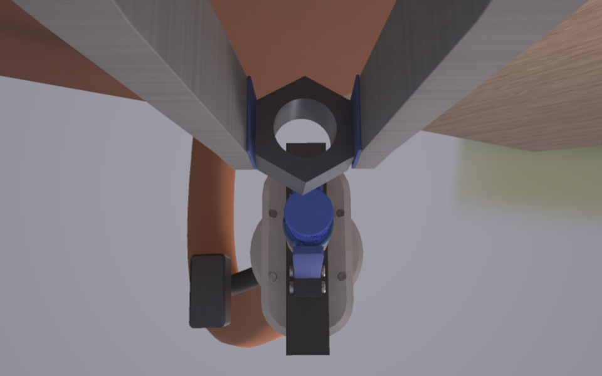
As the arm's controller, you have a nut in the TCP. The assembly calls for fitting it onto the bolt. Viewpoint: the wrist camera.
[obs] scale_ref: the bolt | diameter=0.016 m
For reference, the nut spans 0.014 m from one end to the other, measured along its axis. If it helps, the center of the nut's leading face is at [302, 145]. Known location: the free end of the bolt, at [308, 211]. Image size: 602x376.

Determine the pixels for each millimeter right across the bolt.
3.2
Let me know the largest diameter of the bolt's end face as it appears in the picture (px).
47 px
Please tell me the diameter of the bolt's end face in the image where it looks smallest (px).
46 px
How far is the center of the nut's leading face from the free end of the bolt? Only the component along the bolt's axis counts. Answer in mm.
Can't tell exactly from nearly end-on: probably 10 to 26 mm. A look from the side would help.
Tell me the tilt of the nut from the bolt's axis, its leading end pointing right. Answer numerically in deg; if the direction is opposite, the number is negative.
-4
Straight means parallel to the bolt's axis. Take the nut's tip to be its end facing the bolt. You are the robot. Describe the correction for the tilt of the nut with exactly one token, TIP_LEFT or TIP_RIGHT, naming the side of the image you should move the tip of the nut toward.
TIP_RIGHT
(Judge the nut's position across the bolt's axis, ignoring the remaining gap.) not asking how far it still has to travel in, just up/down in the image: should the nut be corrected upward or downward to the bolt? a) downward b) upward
a
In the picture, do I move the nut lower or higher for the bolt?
Move it lower in the picture.
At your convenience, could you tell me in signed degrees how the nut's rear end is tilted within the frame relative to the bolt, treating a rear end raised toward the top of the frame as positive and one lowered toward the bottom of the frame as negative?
+3°
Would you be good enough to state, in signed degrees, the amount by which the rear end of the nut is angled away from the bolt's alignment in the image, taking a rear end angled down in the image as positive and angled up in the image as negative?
-3°
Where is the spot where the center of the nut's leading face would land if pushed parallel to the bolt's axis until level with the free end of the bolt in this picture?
[302, 160]
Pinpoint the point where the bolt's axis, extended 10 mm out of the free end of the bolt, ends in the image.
[309, 205]
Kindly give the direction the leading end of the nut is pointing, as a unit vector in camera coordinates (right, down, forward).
[-0.06, 0.25, 0.97]
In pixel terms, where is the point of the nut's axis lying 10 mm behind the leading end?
[304, 132]
